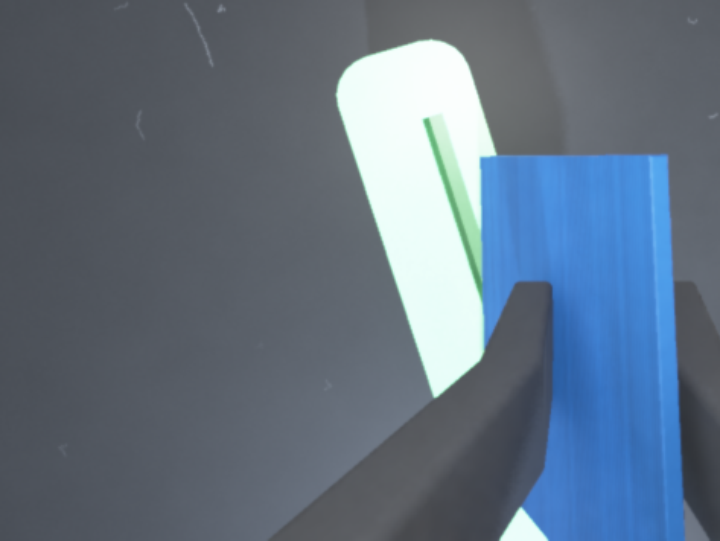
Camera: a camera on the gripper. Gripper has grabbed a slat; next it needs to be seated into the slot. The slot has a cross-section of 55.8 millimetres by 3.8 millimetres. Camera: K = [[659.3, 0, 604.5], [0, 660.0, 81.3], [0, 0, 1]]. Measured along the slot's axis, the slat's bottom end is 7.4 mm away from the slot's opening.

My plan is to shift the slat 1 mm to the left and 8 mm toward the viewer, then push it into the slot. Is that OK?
Not yet. Swing the slat's rear end 17° to the left and 3° away from the viewer, pivoting on its leading end. Roll it 17° anticlockwise, as seen from its rear end. Then make that move, and guide it straight in.
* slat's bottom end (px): [488, 306]
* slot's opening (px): [476, 253]
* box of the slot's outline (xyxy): [422, 112, 529, 392]
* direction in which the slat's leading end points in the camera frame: [-0.49, 0.10, 0.87]
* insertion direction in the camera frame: [-0.22, 0.01, 0.98]
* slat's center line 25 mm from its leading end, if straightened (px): [496, 361]
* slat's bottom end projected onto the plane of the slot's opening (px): [487, 293]
